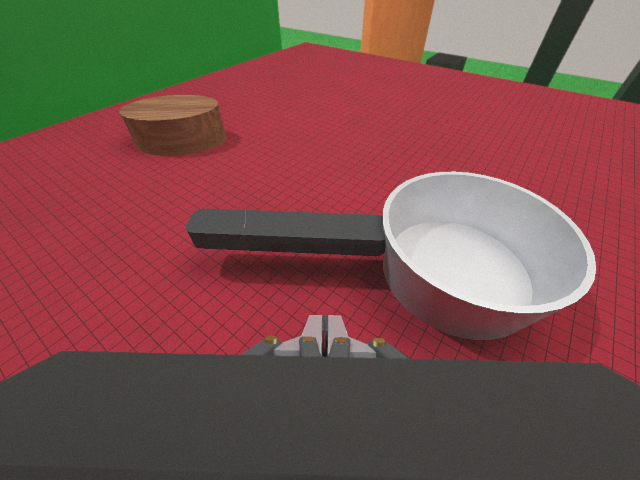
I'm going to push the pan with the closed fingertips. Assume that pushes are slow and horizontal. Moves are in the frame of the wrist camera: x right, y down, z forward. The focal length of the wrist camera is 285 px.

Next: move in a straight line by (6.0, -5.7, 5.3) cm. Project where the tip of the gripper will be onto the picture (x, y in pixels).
(408, 230)

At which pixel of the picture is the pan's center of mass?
(446, 254)

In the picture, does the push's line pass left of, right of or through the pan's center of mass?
Left of it

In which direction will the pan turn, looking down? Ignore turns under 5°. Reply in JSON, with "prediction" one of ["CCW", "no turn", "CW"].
{"prediction": "CW"}

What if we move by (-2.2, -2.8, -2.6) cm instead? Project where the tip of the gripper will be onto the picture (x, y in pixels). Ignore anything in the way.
(276, 292)
